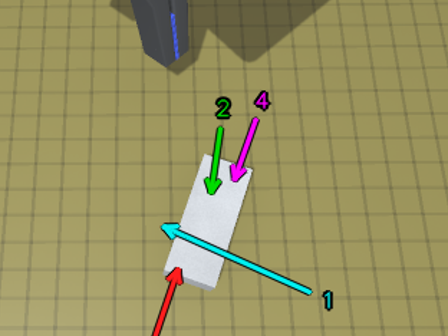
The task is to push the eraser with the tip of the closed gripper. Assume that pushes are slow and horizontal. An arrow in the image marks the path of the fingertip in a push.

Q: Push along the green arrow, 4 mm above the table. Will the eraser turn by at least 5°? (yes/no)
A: no
